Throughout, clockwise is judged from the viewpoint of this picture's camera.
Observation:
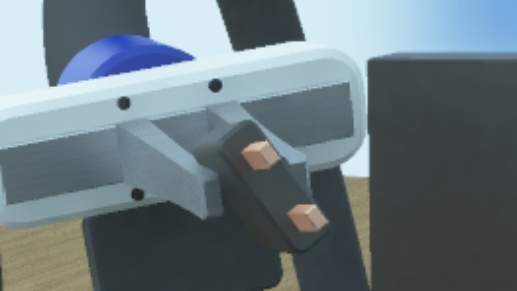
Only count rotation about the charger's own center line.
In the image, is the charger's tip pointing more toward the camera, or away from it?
Toward
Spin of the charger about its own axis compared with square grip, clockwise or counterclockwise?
Counterclockwise
